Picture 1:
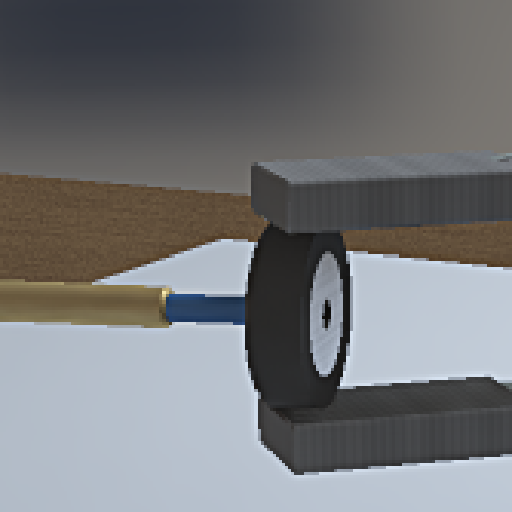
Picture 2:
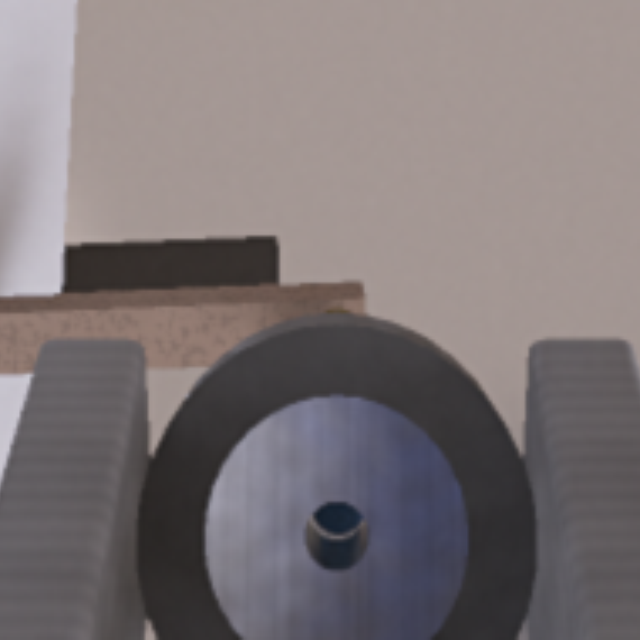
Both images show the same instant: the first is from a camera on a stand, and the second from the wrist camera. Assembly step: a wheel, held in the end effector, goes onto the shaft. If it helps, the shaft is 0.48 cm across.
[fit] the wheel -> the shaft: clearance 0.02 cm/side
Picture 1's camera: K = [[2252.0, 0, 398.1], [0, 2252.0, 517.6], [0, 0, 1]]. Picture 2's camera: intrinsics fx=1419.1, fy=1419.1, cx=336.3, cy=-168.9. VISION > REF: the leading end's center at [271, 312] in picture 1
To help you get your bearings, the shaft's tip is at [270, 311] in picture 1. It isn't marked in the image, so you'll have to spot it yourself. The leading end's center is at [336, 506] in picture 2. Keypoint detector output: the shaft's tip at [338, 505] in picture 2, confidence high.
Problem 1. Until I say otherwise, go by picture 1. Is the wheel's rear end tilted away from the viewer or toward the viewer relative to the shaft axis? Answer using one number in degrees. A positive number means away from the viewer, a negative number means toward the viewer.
0
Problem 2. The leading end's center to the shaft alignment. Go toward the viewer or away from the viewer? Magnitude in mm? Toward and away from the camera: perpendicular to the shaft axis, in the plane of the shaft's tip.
0 mm
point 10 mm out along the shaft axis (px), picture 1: [327, 313]
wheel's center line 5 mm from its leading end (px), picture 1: [300, 313]
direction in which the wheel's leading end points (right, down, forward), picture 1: [-0.97, -0.06, 0.24]
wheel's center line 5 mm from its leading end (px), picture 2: [336, 521]
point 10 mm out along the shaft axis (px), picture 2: [338, 535]
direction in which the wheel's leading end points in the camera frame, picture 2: [0.00, 0.22, 0.97]
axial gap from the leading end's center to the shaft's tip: 0 mm
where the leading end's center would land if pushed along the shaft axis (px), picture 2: [336, 506]
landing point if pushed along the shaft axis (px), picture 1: [271, 312]
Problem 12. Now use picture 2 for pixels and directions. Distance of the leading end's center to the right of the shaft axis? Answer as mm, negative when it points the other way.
0
